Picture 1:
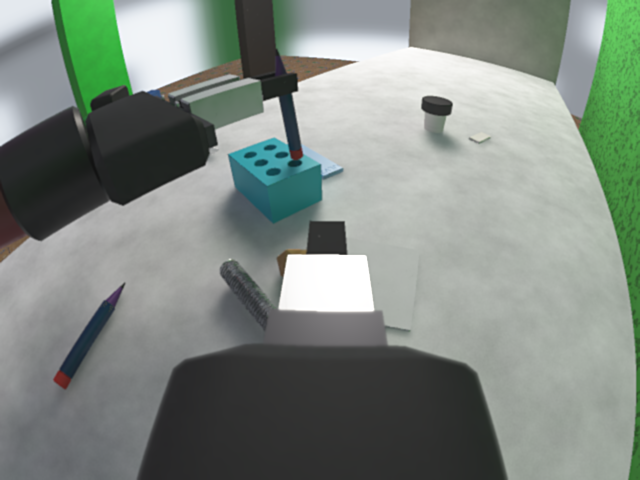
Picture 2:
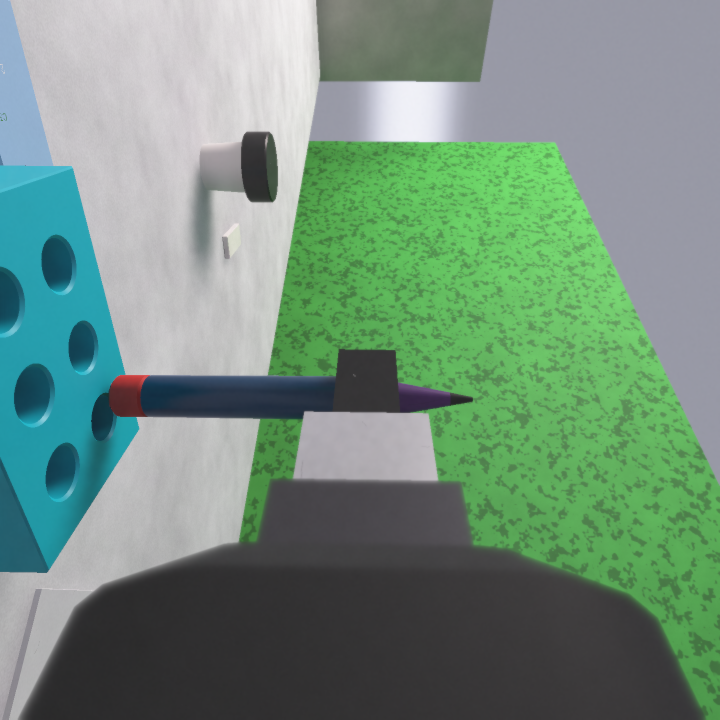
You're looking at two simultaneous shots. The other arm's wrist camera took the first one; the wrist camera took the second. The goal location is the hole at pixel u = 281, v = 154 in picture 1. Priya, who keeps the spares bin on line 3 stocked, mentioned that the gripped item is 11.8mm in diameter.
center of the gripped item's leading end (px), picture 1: (297, 157)
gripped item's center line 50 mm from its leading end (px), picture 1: (287, 104)
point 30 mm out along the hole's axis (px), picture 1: (278, 125)
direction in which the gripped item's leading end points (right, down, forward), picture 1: [0.12, 0.73, 0.68]
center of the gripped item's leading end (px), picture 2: (118, 395)
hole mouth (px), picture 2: (84, 347)
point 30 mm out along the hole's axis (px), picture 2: (201, 349)
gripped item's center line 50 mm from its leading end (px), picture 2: (292, 397)
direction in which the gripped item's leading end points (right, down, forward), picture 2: [-0.99, 0.00, 0.11]
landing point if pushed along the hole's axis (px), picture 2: (110, 395)
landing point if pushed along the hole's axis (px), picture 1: (297, 159)
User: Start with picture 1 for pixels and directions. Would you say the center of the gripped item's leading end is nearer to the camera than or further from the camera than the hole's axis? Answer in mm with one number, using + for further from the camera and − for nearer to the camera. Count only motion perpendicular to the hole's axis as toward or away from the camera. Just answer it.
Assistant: -12.9
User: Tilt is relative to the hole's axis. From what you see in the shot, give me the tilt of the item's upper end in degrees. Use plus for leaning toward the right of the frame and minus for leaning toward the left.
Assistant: -5.5°
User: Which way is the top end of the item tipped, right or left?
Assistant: It's tipped left.
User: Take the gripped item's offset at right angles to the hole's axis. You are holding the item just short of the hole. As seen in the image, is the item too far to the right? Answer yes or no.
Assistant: Yes
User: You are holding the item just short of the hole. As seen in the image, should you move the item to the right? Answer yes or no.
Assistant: No
